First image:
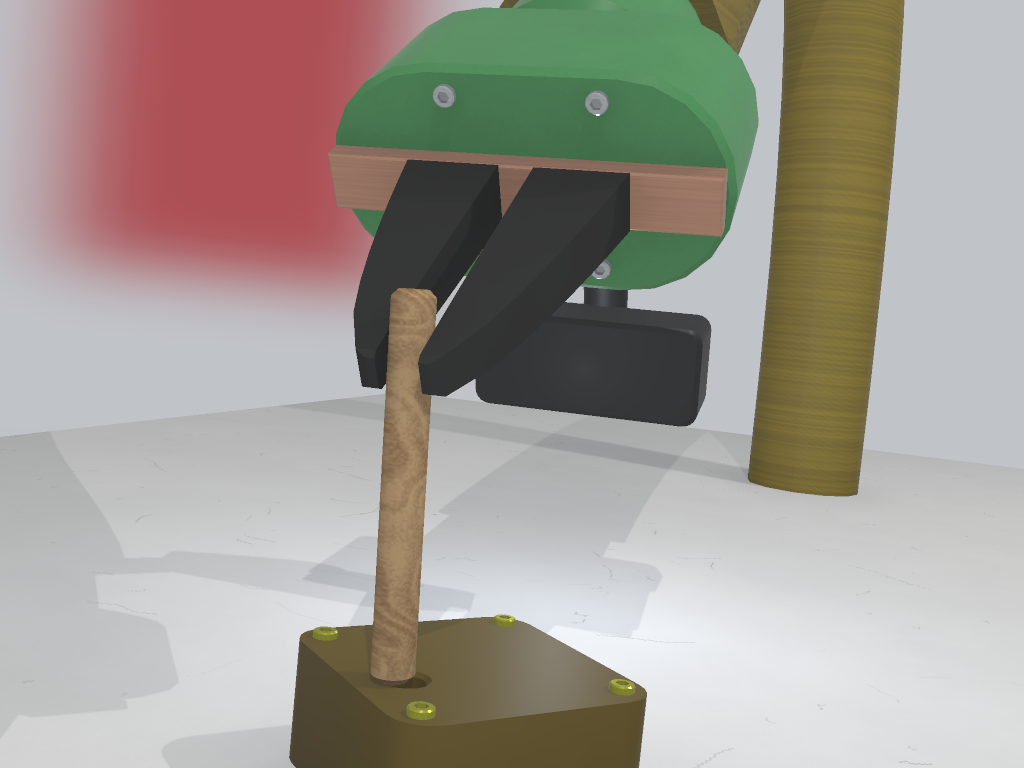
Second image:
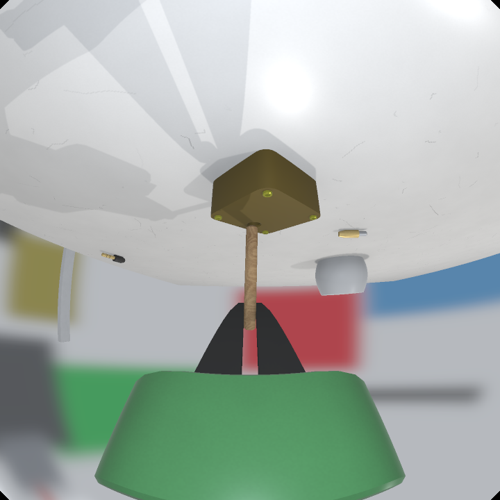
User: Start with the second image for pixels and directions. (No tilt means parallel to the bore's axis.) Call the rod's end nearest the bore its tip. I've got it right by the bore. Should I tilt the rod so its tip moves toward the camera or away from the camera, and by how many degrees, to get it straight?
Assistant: Tip away from the camera, 2°
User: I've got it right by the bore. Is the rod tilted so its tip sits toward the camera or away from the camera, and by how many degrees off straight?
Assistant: Tip toward the camera, 2°
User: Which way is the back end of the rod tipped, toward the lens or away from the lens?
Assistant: Away from the lens
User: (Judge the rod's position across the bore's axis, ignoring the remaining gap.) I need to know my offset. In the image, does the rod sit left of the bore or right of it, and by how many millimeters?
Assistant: Left of it, 1.4 mm
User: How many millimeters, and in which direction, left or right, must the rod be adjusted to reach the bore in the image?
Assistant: 1.4 mm, right
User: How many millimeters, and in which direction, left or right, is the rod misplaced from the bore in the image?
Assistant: 1.4 mm, left
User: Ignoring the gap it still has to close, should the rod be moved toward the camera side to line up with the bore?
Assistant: Yes
